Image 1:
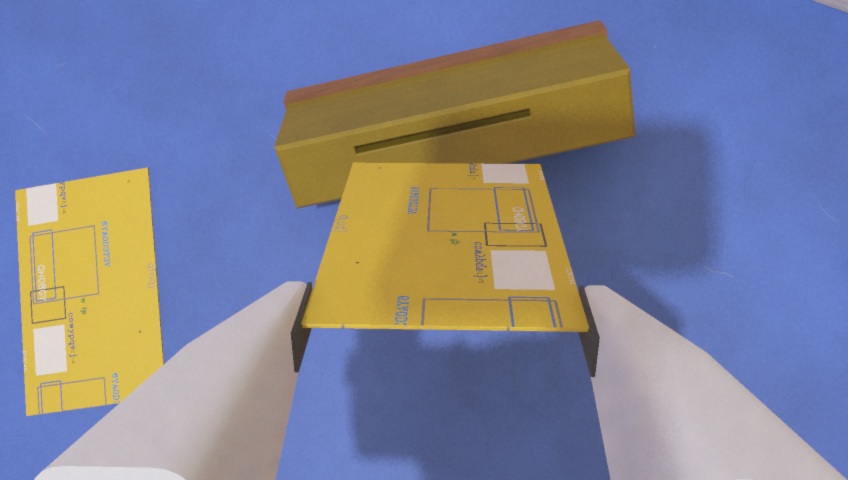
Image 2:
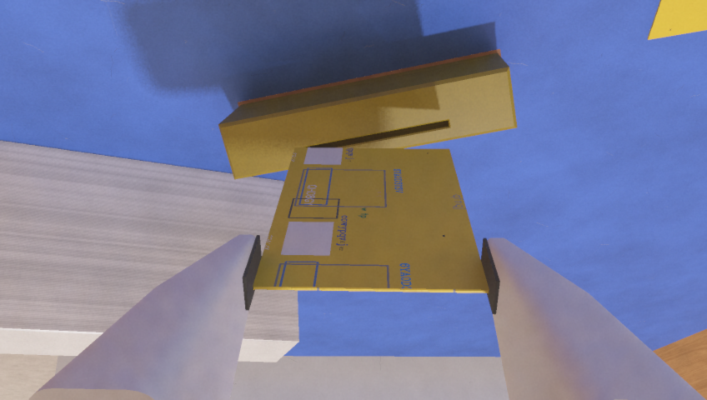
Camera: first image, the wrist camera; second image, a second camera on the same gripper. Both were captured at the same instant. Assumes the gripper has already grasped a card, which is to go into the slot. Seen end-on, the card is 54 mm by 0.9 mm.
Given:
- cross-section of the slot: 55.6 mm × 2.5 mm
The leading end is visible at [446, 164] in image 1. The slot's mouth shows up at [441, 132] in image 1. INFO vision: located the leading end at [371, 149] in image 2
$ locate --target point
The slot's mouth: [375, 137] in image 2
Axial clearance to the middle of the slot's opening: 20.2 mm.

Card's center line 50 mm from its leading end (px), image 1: [445, 242]
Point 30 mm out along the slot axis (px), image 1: [447, 176]
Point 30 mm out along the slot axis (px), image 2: [371, 160]
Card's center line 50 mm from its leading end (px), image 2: [371, 216]
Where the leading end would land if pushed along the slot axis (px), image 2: [375, 134]
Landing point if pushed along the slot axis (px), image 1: [442, 135]
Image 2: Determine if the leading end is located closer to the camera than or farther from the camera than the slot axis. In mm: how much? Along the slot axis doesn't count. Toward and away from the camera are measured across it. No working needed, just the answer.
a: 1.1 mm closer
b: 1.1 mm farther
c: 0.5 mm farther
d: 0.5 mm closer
a
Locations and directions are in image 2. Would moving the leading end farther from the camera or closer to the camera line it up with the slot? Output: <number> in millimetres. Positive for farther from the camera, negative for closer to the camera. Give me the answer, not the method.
1.1
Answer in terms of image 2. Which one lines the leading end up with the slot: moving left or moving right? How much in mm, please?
Right, 0.5 mm
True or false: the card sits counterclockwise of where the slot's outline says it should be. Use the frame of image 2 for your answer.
False.
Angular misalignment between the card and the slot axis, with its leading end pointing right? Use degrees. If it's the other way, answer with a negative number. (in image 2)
-4.3
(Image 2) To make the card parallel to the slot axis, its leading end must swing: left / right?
Right
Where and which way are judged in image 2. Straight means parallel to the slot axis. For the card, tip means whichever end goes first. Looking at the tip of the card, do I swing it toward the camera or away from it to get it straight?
Away
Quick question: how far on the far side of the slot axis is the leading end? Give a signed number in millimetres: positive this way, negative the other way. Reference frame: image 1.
1.2
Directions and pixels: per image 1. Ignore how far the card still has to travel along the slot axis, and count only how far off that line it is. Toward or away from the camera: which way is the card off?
Away from the camera
